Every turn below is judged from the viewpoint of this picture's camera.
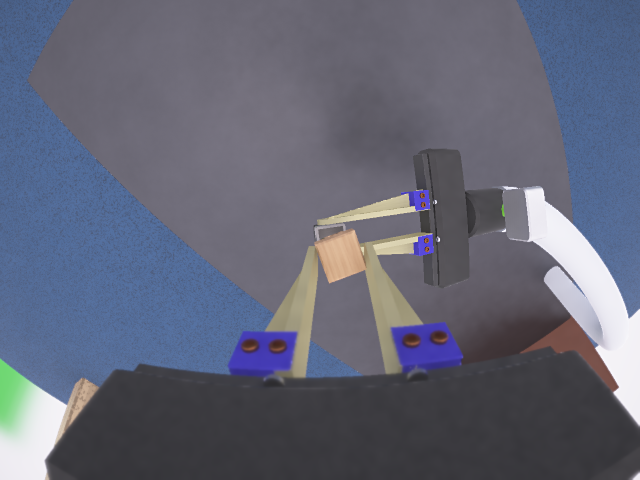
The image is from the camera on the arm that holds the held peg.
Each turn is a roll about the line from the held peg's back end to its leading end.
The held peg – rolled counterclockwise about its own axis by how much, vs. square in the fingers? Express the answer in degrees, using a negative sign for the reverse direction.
17
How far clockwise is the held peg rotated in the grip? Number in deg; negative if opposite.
-17
